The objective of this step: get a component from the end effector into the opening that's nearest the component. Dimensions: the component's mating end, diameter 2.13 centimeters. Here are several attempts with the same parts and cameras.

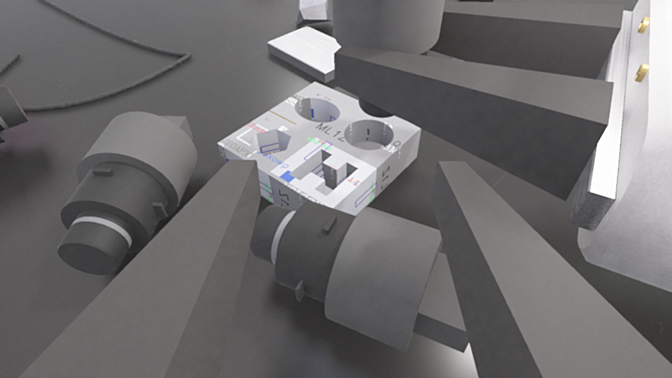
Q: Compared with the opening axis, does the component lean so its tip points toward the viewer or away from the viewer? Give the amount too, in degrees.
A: Away, 4°
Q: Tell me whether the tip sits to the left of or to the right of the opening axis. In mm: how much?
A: Right, 5.2 mm

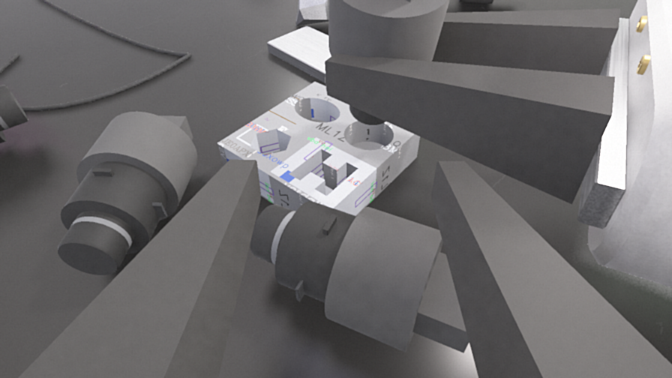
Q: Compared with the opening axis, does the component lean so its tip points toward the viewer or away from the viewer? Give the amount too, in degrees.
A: Away, 13°
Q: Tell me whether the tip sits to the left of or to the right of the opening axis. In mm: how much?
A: Right, 0.7 mm

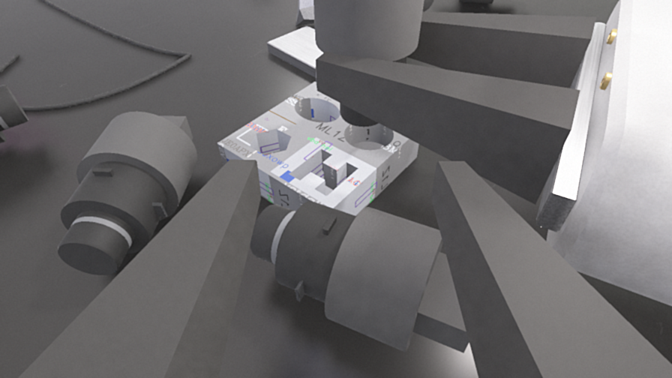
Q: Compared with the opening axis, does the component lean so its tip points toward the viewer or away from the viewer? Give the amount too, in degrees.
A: Toward, 1°
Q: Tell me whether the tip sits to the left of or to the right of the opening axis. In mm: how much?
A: Left, 3.3 mm

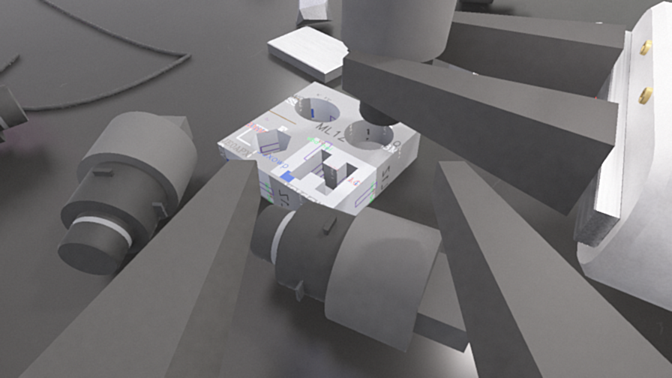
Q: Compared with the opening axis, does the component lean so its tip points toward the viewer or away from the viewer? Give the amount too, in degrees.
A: 0°
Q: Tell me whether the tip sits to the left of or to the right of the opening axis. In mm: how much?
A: Right, 5.6 mm

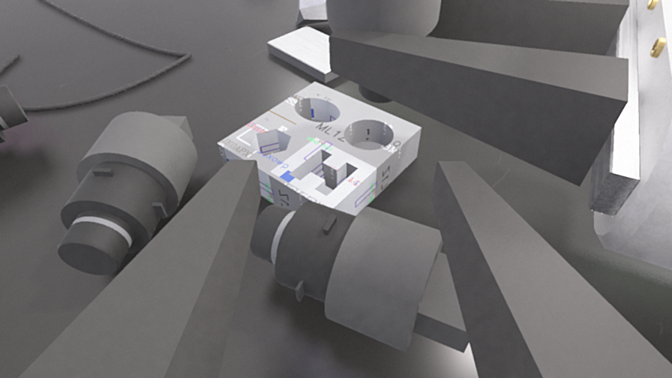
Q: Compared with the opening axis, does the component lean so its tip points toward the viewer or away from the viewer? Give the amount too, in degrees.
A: Away, 11°
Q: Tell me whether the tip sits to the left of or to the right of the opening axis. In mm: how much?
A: Right, 4.7 mm

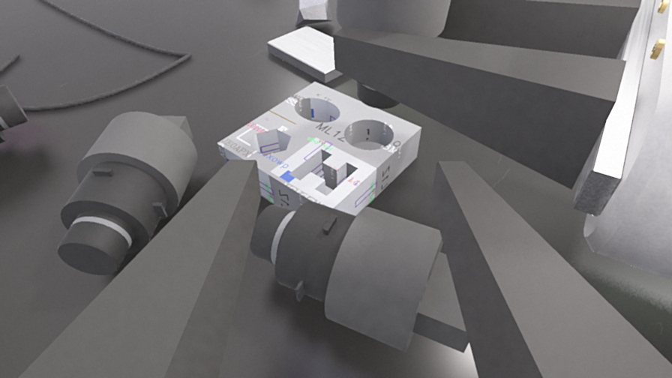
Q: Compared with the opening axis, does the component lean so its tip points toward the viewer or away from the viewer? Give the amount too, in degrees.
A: Away, 3°
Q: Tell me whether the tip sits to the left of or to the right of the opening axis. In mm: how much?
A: Right, 4.1 mm

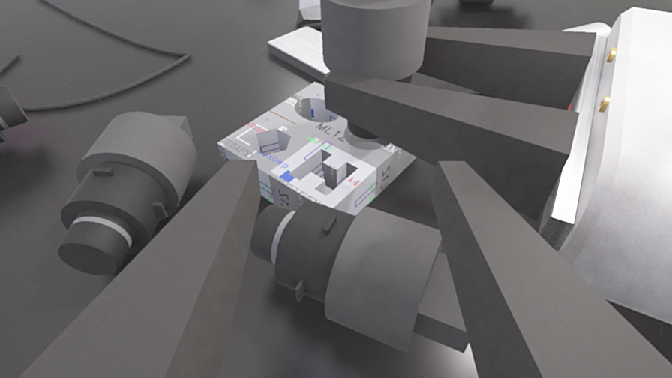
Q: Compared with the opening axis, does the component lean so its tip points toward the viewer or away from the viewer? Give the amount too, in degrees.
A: 0°
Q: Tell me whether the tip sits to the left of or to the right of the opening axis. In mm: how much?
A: Right, 0.1 mm
